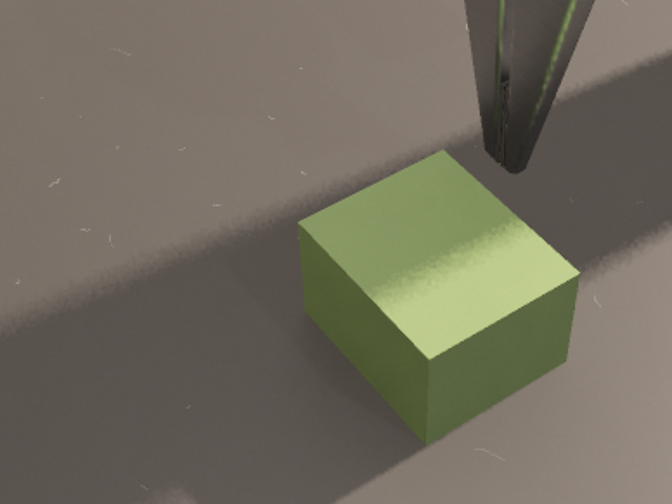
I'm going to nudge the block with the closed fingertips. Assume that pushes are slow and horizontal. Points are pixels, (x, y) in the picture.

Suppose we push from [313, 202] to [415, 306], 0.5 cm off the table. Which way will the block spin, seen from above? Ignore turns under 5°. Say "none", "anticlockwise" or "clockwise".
none
